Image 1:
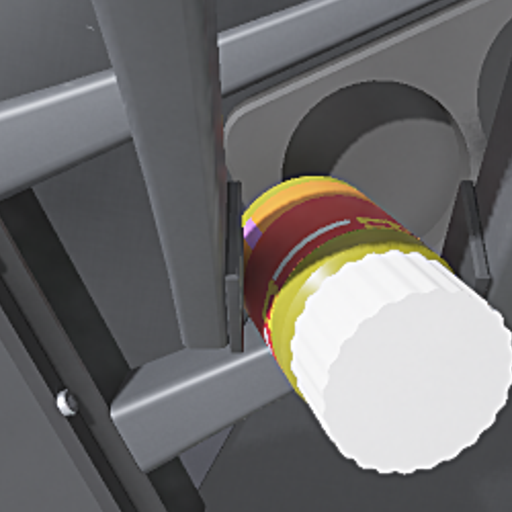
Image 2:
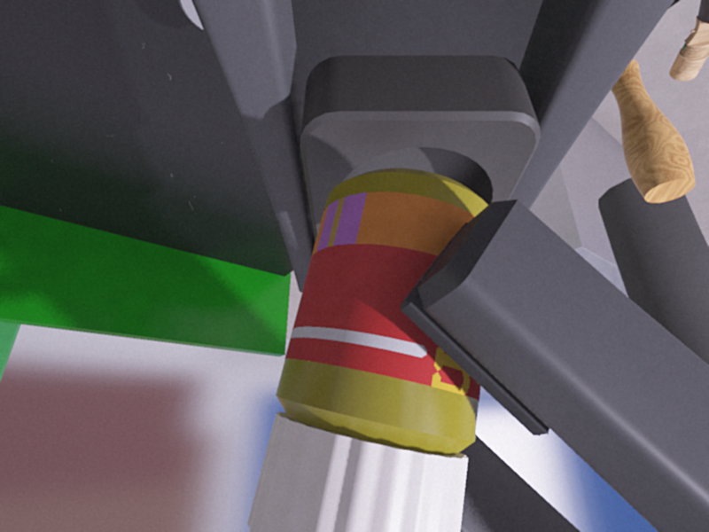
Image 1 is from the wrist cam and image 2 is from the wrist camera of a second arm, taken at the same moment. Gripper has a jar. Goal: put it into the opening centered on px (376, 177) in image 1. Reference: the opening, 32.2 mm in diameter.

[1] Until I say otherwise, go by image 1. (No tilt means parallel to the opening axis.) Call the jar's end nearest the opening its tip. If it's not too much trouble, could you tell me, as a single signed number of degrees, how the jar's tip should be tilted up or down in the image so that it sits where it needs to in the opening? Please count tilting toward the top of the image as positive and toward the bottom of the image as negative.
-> -6°

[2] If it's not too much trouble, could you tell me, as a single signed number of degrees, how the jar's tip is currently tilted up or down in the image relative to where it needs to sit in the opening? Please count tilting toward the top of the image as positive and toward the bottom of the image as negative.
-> +6°

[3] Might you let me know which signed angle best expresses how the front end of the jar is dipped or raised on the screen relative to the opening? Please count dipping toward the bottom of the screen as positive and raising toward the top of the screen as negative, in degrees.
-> -6°

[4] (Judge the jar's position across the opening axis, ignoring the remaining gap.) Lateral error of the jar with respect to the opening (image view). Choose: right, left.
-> Left

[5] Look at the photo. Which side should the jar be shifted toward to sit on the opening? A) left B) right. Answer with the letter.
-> B

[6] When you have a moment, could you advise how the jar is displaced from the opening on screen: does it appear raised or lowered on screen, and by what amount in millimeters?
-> Lowered, 9.1 mm

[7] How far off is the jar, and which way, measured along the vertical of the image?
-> 9.1 mm toward the bottom

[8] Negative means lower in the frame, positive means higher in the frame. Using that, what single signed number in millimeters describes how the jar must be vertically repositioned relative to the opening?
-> +9.1 mm

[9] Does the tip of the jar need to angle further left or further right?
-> Further right
